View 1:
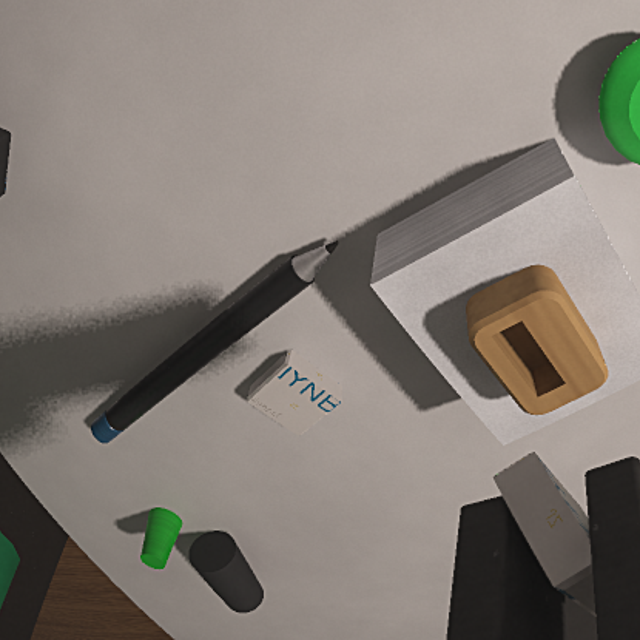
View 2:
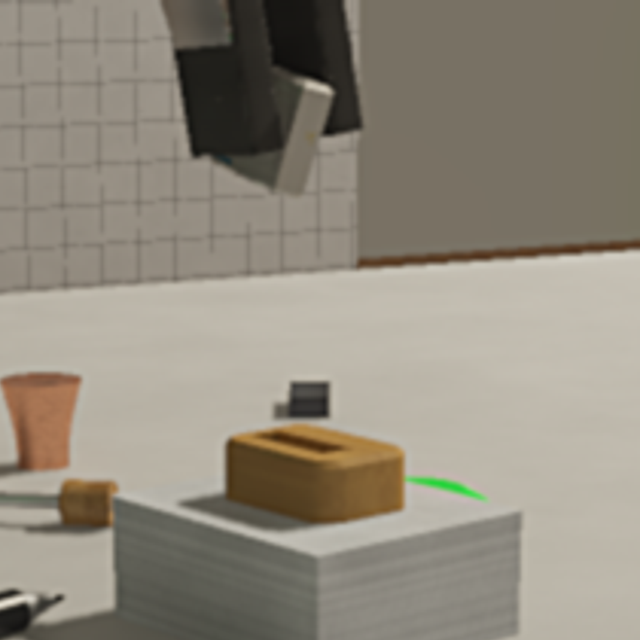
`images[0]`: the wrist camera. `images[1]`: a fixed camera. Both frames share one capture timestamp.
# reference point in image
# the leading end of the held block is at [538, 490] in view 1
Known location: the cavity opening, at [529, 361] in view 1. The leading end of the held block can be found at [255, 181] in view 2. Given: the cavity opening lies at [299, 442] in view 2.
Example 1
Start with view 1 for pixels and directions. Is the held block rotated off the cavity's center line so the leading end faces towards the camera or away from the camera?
towards
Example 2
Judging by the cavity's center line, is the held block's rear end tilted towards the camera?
no
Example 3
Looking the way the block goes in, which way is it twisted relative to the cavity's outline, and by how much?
Clockwise, 3°
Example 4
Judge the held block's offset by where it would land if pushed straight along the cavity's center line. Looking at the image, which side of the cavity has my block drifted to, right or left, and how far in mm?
Left, 4 mm
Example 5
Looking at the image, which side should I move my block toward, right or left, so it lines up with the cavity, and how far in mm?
Right, 4 mm
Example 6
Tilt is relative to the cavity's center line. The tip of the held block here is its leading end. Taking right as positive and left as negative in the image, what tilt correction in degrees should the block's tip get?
16°
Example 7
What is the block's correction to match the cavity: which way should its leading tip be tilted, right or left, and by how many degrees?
Right, 16 degrees
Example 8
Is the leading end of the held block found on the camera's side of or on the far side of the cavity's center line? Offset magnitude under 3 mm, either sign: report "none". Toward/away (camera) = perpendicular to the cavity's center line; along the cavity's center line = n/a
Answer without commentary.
camera's side
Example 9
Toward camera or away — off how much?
17 mm toward the camera.
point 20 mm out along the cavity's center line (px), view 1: [541, 411]
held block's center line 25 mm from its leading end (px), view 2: [286, 74]
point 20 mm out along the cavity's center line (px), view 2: [299, 356]
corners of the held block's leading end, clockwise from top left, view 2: [215, 166], [237, 170], [296, 197], [274, 193]
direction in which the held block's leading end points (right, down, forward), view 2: [-0.28, 0.91, 0.31]
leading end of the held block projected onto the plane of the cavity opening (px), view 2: [256, 429]
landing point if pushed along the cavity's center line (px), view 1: [503, 315]
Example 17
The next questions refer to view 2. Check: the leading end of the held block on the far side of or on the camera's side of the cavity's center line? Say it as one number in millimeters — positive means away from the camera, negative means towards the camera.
+14
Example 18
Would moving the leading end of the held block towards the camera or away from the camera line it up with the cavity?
towards
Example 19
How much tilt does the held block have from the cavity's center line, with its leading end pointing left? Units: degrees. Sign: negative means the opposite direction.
+17
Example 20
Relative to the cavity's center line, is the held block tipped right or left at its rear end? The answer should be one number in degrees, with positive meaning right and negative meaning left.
+17
